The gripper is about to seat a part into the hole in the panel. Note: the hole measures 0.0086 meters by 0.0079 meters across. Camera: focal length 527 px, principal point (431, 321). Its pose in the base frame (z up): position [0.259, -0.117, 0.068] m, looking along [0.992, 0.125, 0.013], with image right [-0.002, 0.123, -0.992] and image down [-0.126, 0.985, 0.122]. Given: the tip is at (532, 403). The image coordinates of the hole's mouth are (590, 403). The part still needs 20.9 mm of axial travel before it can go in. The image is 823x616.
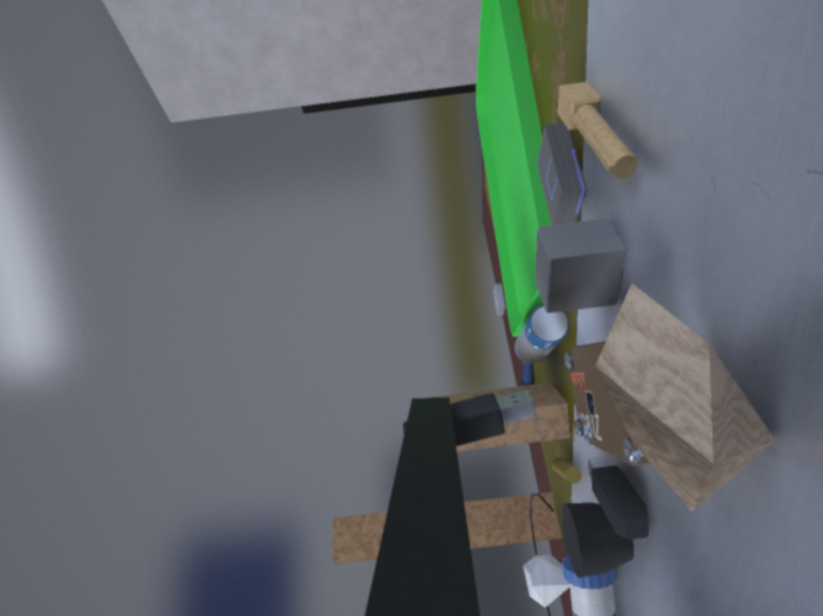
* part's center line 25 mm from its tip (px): (464, 421)
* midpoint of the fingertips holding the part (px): (431, 425)
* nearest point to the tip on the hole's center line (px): (532, 410)
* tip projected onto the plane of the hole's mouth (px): (590, 396)

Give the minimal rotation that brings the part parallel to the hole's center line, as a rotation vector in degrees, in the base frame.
[8, 1, 0]

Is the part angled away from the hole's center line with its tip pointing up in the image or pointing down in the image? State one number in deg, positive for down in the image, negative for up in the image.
-8

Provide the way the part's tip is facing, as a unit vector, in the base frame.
[0.02, -0.14, -0.99]

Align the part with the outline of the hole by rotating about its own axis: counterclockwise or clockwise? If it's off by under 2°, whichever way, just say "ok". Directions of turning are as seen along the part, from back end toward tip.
counterclockwise

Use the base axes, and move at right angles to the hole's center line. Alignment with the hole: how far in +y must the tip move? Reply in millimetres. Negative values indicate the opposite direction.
2.8
